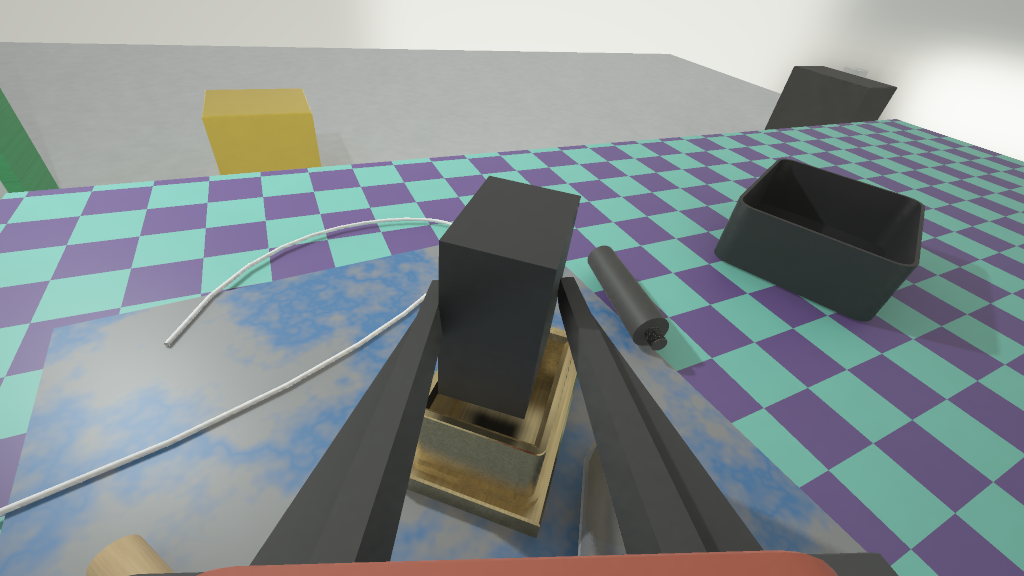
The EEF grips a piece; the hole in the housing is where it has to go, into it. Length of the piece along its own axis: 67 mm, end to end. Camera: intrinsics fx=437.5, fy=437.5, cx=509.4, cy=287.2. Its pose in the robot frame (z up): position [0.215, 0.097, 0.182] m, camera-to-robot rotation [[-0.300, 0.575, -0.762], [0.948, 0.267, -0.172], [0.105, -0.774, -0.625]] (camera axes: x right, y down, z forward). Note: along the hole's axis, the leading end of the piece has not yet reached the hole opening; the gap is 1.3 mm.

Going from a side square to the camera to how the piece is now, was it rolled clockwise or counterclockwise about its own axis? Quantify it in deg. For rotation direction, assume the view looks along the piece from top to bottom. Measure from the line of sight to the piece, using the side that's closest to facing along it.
clockwise, 11°
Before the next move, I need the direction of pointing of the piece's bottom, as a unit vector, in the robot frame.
[0.00, 0.00, -1.00]
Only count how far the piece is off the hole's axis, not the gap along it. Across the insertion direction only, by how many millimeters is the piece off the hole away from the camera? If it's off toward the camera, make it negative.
+2.8 mm
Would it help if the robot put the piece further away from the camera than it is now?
No
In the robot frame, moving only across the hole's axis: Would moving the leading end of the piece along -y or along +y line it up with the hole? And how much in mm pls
+y, 3.2 mm
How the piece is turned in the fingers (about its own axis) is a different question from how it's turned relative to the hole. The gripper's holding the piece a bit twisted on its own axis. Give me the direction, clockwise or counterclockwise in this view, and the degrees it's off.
Clockwise, 17°
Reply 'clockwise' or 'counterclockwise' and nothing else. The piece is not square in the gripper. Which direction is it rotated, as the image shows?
clockwise
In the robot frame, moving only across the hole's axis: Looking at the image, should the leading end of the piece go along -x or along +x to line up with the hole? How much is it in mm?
+x, 2.2 mm
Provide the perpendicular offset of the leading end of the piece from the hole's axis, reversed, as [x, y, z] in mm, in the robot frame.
[2.2, 3.2, 0.0]
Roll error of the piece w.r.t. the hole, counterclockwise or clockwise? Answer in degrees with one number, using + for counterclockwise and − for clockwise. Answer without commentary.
2
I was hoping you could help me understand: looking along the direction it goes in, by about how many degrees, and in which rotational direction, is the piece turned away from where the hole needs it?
2° counterclockwise
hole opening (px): (503, 369)
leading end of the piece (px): (498, 361)
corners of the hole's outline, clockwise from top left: (480, 315), (565, 340), (534, 441), (429, 405)
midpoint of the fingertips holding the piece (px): (503, 288)
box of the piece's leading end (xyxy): [437, 315, 549, 419]
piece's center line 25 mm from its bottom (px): (504, 316)
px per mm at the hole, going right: 2.5
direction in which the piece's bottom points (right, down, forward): [-0.11, 0.77, 0.63]
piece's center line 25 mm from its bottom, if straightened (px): (504, 316)
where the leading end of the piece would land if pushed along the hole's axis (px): (498, 363)
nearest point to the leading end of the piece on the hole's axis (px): (504, 367)
